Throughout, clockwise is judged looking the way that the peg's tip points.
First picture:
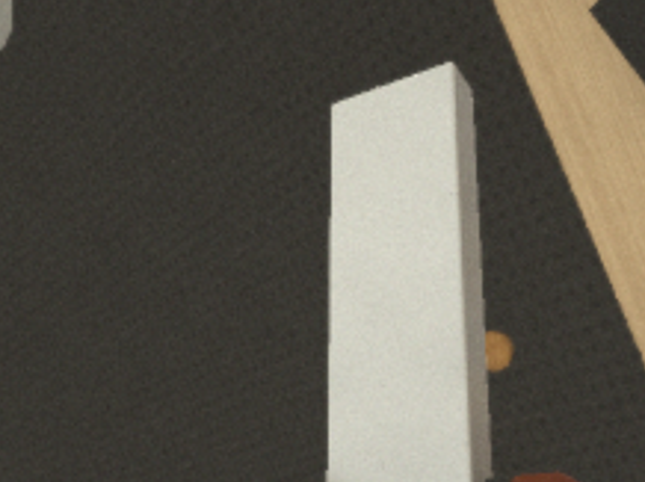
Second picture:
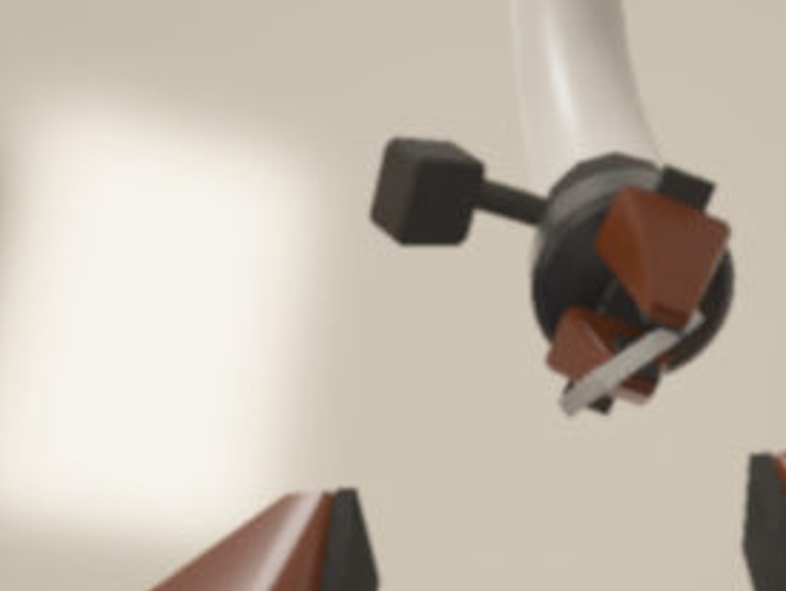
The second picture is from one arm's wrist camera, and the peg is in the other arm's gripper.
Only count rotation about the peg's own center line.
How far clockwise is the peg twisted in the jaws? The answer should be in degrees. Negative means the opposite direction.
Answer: -25
